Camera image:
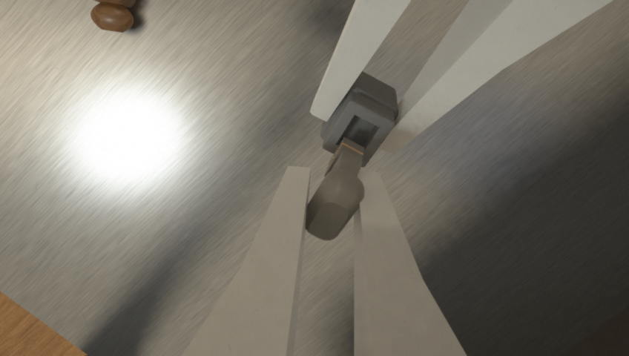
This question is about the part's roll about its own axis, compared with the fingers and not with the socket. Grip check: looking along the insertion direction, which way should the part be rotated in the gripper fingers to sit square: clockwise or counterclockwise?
Counterclockwise
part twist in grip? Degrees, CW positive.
+23°
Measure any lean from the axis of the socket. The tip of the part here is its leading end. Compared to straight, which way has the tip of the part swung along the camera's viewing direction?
Away from the camera
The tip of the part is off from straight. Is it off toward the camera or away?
away
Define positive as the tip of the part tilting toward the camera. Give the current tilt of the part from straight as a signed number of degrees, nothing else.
-2
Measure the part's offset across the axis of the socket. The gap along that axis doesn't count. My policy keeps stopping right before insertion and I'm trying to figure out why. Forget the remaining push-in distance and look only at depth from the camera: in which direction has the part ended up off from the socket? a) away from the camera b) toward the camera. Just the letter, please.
a
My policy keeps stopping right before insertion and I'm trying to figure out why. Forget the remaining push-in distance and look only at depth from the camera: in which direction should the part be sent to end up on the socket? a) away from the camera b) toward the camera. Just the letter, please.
b
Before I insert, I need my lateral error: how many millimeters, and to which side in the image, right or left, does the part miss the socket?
2.9 mm, left
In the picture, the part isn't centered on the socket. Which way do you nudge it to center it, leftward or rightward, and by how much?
Rightward, 2.9 mm
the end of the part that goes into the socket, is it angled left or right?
right
